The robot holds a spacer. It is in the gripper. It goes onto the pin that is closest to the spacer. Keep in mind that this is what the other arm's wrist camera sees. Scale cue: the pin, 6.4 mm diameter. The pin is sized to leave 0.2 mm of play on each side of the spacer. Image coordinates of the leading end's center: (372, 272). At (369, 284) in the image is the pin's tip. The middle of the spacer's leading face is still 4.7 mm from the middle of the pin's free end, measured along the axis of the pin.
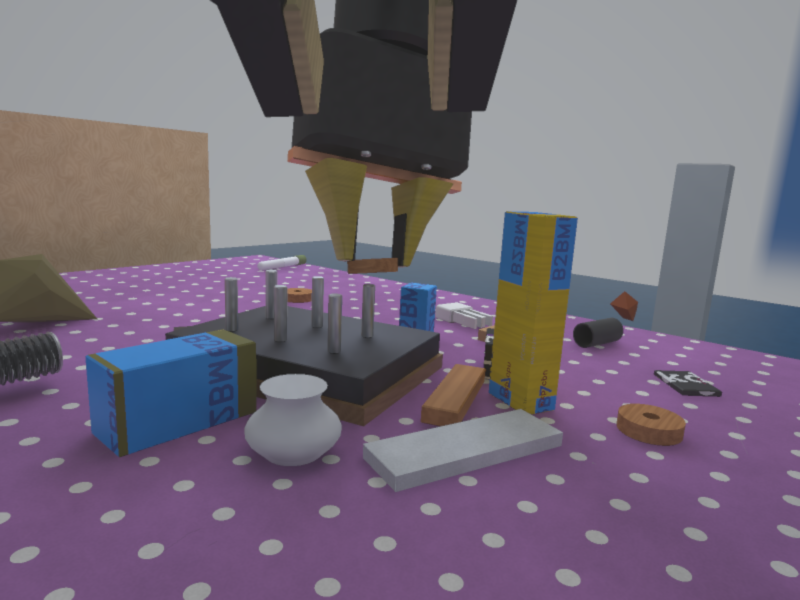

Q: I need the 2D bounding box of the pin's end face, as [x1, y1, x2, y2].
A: [363, 283, 374, 285]
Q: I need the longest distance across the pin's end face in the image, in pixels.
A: 11 px
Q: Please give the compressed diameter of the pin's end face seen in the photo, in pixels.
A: 2 px
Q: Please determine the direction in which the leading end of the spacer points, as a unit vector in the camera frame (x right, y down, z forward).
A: [0.05, 1.00, 0.05]
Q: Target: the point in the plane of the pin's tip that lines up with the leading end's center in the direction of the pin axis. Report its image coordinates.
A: (372, 281)
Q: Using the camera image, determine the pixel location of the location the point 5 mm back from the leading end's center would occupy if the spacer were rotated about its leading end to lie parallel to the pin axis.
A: (373, 263)
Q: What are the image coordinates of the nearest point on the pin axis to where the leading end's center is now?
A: (369, 275)
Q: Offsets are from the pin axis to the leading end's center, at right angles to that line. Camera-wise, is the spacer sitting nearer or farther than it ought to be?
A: farther
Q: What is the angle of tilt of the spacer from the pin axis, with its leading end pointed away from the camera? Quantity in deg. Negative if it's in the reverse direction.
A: -10
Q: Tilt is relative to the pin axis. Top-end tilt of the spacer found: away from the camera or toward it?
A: The top end is tilted 10° away from the camera.
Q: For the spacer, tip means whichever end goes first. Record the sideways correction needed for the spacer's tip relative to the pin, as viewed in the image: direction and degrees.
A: Left, 5°
